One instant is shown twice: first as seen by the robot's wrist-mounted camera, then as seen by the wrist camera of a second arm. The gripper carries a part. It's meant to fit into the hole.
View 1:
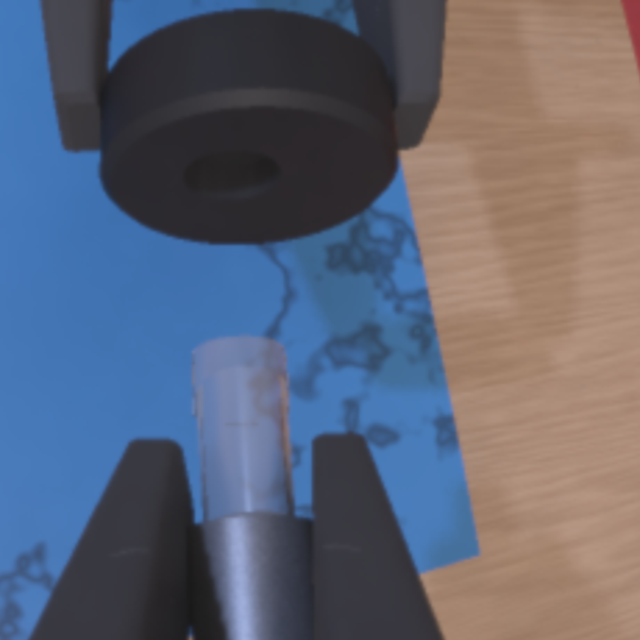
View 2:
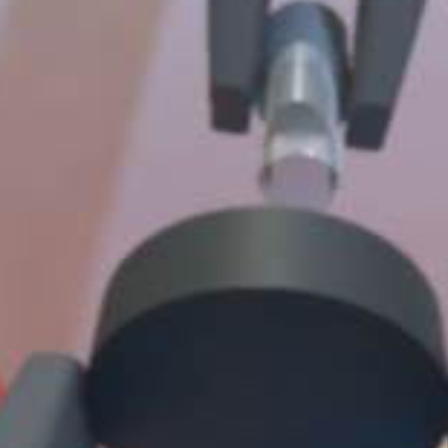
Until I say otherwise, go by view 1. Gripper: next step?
It's lined up and straight, so slide it straight in.
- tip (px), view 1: (238, 351)
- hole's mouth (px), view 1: (232, 175)
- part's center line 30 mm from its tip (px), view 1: (252, 564)
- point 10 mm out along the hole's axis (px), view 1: (235, 234)
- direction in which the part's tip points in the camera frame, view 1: [-0.09, -0.92, 0.38]
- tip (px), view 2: (299, 185)
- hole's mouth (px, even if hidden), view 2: (292, 315)
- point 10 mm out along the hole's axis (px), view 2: (293, 265)
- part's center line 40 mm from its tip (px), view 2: (304, 58)
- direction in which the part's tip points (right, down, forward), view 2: [0.02, 0.62, -0.78]
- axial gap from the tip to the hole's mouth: 28.5 mm
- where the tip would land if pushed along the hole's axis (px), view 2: (295, 313)
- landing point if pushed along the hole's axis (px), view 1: (229, 175)
